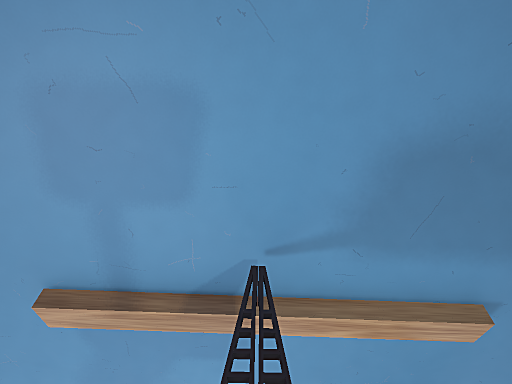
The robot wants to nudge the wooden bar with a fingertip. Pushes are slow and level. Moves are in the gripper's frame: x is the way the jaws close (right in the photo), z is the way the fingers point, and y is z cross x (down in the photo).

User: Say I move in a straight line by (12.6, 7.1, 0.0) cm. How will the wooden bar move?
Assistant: It slides, and turns clockwise by about 10° (seen from above).
